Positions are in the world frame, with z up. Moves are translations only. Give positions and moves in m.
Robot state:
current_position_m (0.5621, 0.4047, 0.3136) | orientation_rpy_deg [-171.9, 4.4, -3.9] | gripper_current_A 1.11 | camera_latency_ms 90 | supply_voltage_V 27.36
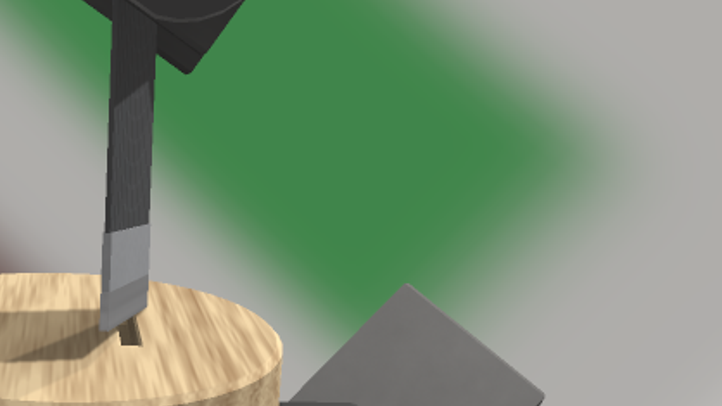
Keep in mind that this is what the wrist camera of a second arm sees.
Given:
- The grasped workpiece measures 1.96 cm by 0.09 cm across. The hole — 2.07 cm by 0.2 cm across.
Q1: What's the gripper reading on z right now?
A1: 0.3136 m
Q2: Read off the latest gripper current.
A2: 1.11 A
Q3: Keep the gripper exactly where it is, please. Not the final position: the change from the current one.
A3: (0.0000, 0.0000, 0.0000)
